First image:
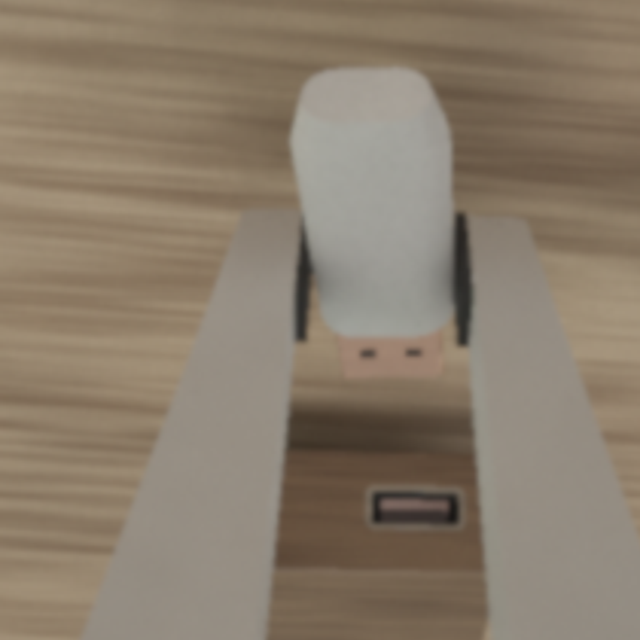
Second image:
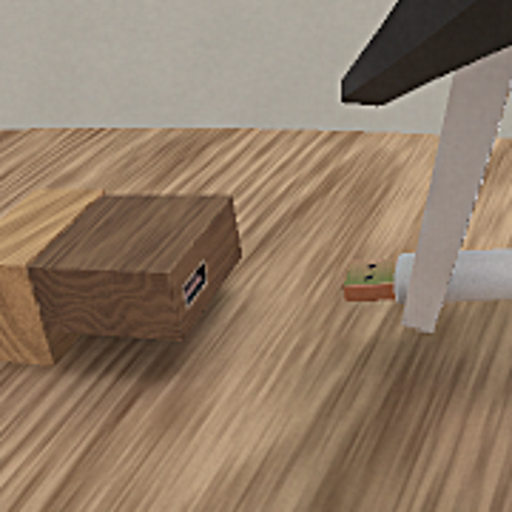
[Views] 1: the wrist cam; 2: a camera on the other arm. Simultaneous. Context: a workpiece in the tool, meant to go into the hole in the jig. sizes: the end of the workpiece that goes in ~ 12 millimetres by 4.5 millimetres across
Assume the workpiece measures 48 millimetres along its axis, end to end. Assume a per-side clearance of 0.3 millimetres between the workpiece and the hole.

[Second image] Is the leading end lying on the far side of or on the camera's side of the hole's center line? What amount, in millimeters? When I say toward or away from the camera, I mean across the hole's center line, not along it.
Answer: far side, 4.1 mm

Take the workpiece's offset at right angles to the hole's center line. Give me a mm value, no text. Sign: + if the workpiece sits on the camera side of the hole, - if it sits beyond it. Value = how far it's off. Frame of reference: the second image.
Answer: -4.1

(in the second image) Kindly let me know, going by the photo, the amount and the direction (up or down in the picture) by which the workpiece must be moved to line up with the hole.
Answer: Down, 2.5 mm

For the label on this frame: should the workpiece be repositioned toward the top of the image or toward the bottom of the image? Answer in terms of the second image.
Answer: Bottom

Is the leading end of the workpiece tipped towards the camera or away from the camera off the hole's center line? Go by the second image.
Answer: towards

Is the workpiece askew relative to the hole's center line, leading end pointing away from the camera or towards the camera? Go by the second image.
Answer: towards

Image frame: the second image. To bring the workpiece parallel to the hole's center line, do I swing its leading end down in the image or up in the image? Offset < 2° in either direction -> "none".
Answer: up

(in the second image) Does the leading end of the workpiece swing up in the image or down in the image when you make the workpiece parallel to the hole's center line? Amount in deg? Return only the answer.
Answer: up, 6°
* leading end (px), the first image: (393, 361)
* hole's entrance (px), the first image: (415, 507)
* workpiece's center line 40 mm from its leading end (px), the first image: (371, 147)
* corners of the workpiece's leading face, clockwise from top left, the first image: (344, 346), (442, 343), (443, 376), (343, 378)
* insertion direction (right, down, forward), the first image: [-0.06, 0.68, 0.73]
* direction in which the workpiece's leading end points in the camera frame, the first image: [0.03, 0.64, 0.77]
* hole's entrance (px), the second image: (195, 284)
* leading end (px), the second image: (348, 281)
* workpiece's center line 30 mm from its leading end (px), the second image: (475, 275)
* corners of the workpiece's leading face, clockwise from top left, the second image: (351, 260), (353, 276), (345, 302), (342, 285)
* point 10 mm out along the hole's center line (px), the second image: (233, 285)
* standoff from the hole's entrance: 37.4 mm
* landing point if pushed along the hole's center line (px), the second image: (202, 274)
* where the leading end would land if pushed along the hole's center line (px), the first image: (382, 507)

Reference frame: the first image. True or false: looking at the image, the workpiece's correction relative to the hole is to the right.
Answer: True

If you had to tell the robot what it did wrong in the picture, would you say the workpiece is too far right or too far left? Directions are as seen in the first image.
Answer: I'd say it's too far left.
